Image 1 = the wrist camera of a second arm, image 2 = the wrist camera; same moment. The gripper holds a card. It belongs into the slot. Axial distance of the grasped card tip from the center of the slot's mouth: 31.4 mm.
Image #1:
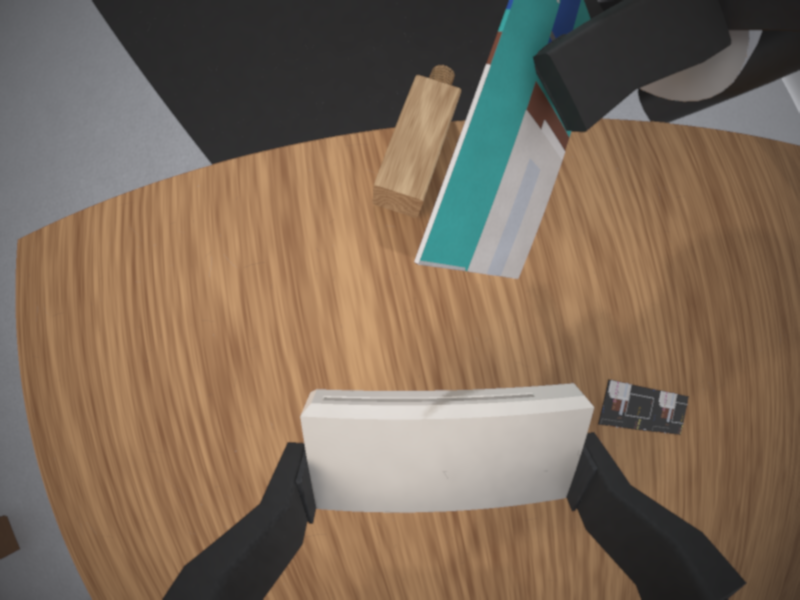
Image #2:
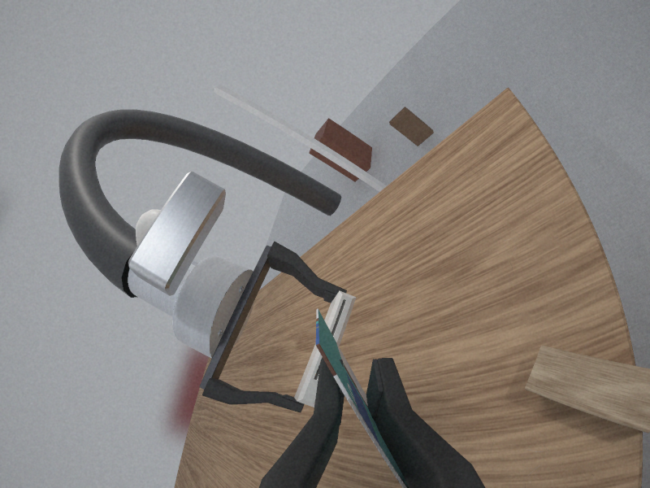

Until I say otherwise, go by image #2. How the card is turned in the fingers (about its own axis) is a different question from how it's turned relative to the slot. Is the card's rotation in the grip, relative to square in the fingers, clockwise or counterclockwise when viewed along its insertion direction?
Counterclockwise
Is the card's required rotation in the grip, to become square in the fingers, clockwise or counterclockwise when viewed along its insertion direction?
Clockwise
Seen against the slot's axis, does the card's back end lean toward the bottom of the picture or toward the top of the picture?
Down
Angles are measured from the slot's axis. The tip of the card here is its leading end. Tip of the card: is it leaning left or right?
Right.
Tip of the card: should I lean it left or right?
Left.
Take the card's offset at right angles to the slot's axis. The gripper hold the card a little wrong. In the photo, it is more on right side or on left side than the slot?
Right side
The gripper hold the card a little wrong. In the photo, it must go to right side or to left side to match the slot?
Left side
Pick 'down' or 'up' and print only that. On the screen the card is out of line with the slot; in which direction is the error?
down
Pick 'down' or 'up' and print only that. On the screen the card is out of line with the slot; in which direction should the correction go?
up
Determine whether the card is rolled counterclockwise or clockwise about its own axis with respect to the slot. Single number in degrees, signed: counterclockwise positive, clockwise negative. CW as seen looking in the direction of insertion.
50
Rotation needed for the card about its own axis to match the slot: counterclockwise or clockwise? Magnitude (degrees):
Clockwise, 50°
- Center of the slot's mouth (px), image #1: (431, 399)
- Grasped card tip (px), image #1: (480, 273)
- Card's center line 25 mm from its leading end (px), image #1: (516, 175)
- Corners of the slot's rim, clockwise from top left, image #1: (326, 396), (530, 393), (532, 396), (325, 399)
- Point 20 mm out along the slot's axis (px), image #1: (433, 325)
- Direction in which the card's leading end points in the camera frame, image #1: [-0.33, 0.91, 0.23]
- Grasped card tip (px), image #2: (342, 354)
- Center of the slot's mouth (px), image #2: (330, 338)
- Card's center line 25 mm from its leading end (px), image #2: (347, 368)
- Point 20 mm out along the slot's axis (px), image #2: (336, 334)
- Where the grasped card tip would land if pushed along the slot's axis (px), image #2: (331, 358)
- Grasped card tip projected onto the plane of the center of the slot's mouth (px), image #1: (471, 388)
